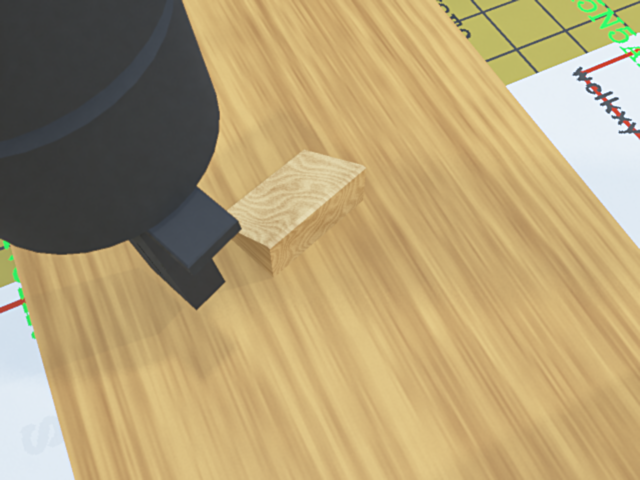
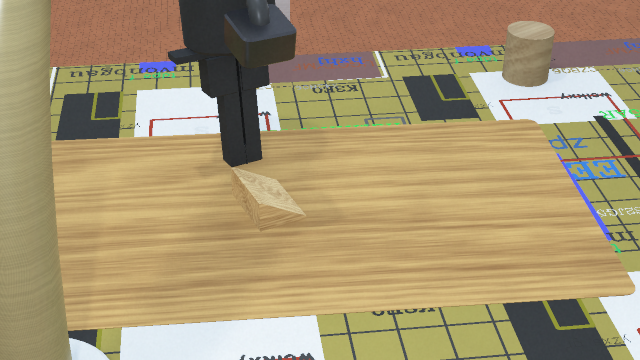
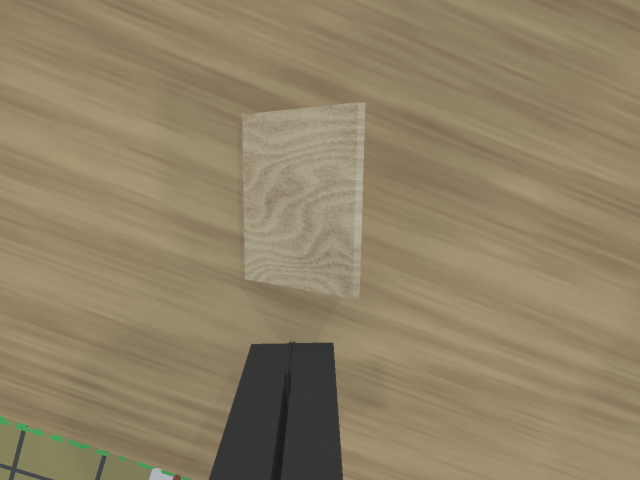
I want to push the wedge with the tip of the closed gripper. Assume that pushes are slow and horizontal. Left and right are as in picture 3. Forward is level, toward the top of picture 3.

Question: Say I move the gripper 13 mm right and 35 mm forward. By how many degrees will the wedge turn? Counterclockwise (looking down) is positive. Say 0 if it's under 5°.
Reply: 6

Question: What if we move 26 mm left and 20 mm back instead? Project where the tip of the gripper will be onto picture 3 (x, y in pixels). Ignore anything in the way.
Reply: (218, 417)

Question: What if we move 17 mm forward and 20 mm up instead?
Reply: (287, 339)

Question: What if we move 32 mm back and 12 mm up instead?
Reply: (292, 472)

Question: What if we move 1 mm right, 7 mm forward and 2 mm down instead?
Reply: (296, 340)
